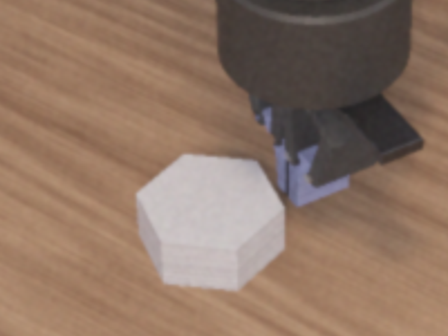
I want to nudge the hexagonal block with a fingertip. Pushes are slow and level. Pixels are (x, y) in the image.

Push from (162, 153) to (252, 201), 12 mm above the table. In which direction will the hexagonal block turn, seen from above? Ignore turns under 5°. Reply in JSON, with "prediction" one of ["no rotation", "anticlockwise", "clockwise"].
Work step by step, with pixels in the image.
In the image, it goes mostly right.
The center of mass is at (210, 221).
The push's line passes above the center of mass.
Pushing right, above the center of mass, turns it clockwise.
Answer: {"prediction": "clockwise"}
